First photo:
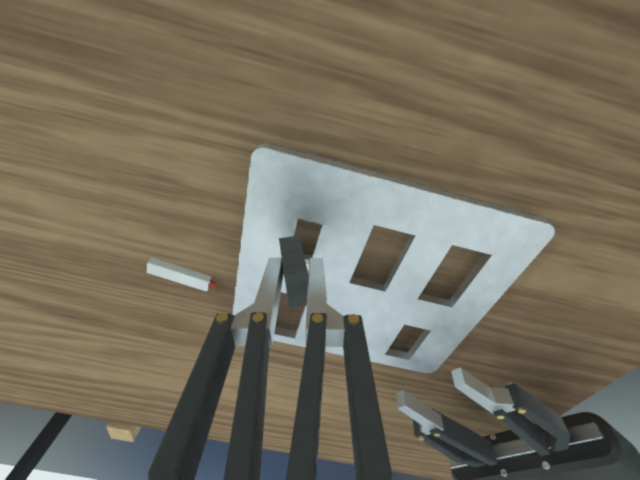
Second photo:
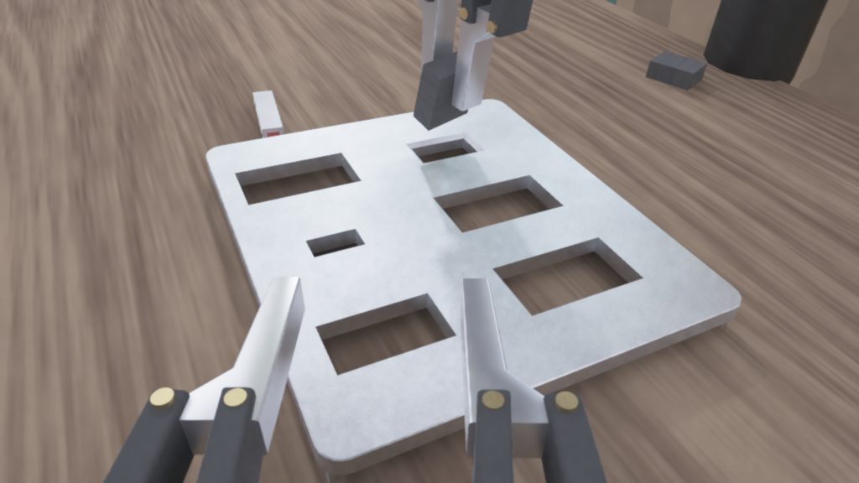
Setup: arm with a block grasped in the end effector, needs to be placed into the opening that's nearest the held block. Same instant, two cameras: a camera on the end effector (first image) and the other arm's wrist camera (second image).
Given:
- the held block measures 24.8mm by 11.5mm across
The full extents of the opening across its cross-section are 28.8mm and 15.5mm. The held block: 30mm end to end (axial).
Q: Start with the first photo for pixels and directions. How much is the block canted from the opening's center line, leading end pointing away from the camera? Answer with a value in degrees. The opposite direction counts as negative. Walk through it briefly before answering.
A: Leading end at (290, 253)
20 mm back along its center line: (295, 277)
If it were straight, that would be at (284, 276)
The difference has a component of 0.2 px away from the camera
At about 1.38 px/mm, that's 0.2 / 1.38 = 0.1 mm
Its tail end leans asin(0.1 / 20) = 0° that way
Answer: 0
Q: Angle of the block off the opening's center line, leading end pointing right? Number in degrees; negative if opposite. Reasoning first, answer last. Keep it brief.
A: Leading end at (290, 253)
20 mm back along its center line: (295, 277)
If it were straight, that would be at (284, 276)
The difference has a component of 10.6 px right
At about 1.89 px/mm, that's 10.6 / 1.89 = 5.6 mm
Its tail end leans asin(5.6 / 20) = 16° that way, so its leading end points left
Answer: -16
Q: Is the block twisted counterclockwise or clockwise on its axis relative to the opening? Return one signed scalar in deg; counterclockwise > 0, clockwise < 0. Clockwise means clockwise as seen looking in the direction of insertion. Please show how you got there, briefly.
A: Across its leading end, its midline runs from (280, 254) to (300, 251)
Matched to the opening, that would run from (281, 252) to (300, 253)
So it's rolled about 16° counterclockwise
Answer: 16
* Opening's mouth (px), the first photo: (304, 242)
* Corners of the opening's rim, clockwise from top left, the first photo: (297, 220), (322, 226), (311, 262), (288, 256)
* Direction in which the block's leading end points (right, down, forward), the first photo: [-0.20, -0.62, 0.76]
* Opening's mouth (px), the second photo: (445, 147)
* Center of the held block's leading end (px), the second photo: (440, 114)
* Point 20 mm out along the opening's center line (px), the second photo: (448, 108)
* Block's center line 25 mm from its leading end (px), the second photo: (451, 72)
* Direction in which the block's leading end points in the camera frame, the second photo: [-0.17, 0.59, 0.79]
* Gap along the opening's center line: 13.7 mm
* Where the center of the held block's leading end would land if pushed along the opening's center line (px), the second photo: (438, 140)
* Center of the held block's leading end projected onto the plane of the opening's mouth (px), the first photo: (294, 239)
